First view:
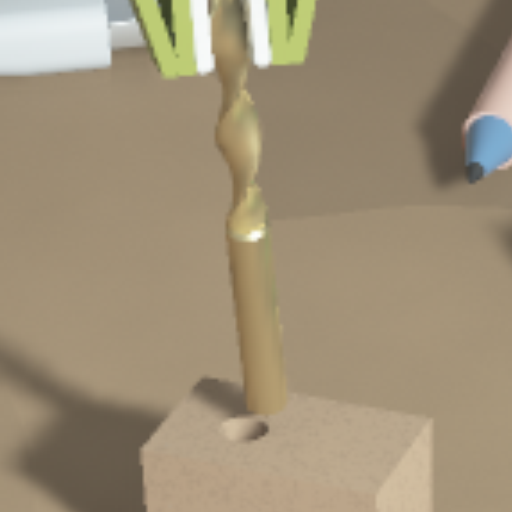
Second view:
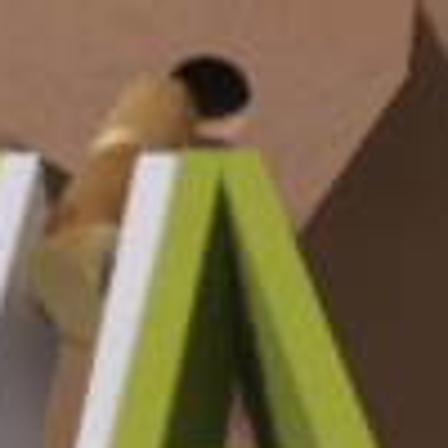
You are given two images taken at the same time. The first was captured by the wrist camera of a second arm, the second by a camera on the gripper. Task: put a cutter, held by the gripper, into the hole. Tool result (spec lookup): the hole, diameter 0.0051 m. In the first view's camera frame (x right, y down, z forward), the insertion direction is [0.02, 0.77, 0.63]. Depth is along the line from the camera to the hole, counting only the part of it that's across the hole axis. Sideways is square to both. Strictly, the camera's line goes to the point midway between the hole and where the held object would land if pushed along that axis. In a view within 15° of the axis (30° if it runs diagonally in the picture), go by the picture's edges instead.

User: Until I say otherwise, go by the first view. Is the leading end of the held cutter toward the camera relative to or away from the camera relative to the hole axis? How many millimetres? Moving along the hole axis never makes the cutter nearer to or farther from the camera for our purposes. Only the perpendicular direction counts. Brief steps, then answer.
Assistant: The first view: leading end at (267, 403), hole at (244, 428)
The second view: leading end at (158, 113), hole at (208, 97)
Let g be the gap along the axis, d the offset away from the first view's camera, and s the offset to the right in the first view
s ≈ 2.7 mm
In the first view it looks 2.7 mm out along the axis: 0.86 g + 0.51 d = 2.7
In the second view it looks 1.8 mm out along the axis: 0.35 g + 0.92 d + 0.17 s = 1.8
Solving: g = 2.9 mm, d = 0.3 mm
So: Away, 0.3 mm
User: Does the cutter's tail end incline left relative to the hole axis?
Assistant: Yes
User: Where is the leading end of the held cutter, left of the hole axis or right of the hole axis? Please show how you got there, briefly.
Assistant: Leading end at (267, 403), hole at (244, 428)
Gap along the axis ≈ 2.9 mm
Pushed straight in, it lands at (268, 425)
Its miss has a component of 23.7 px right
Scale that way ≈ 8.74 px/mm
Offset = 23.7 / 8.74 = 2.7 mm
So: Right
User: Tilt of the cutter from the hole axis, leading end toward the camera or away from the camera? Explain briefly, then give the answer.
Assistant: If it were straight, the cutter would be seen about 60° from end-on
It's seen about 46° from end-on
Its tail end leans 60 - 46 = 14° toward the camera, so its leading end points away from the camera
So: Away
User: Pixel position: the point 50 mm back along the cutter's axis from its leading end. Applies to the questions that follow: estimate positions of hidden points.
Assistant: (226, 37)
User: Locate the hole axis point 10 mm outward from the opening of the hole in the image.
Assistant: (239, 351)
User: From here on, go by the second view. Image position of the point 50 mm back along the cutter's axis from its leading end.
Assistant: (89, 257)
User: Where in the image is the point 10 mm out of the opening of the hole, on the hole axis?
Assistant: (190, 155)
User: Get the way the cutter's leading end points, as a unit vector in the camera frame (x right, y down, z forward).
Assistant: [-0.07, -0.15, 0.99]
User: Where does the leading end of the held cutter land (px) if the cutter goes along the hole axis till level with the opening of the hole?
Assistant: (164, 97)
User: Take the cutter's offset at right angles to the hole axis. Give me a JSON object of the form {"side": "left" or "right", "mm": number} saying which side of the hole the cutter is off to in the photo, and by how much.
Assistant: {"side": "left", "mm": 2.6}
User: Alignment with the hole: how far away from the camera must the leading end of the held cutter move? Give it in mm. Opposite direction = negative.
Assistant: -0.9
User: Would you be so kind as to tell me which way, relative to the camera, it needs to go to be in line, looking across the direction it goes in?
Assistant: Toward the camera
